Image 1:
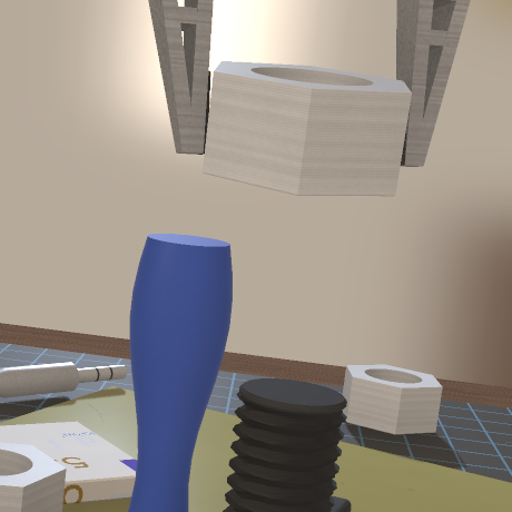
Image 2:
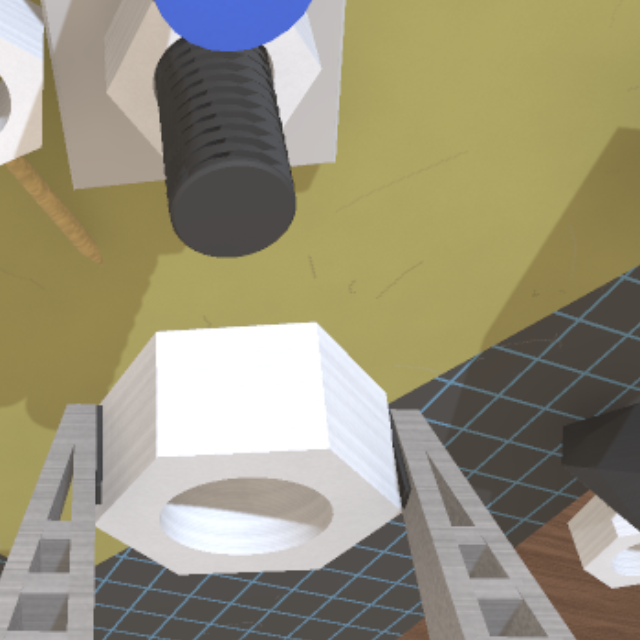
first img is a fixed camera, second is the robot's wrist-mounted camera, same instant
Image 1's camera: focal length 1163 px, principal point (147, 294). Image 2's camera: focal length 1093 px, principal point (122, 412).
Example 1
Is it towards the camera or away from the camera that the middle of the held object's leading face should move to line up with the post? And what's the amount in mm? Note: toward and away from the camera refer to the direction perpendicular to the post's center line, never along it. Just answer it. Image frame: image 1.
towards, 0.6 mm
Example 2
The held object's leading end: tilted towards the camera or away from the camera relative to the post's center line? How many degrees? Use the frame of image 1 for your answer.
away, 8°
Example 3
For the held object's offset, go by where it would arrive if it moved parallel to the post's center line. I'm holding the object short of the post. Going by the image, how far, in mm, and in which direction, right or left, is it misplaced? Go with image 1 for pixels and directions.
4.7 mm, left
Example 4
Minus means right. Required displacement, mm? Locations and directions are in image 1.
-4.7 mm
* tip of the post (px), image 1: (293, 391)
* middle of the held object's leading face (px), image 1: (298, 174)
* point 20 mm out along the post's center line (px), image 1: (305, 299)
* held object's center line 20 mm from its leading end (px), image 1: (311, 78)
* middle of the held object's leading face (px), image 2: (239, 399)
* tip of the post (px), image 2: (233, 213)
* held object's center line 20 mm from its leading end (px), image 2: (245, 516)
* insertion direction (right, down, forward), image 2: [-0.04, -0.78, 0.63]
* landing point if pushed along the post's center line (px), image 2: (212, 203)
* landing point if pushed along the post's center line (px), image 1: (271, 387)
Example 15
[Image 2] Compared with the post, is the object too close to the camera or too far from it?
Too close
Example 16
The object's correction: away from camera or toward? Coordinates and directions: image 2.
Away from the camera.
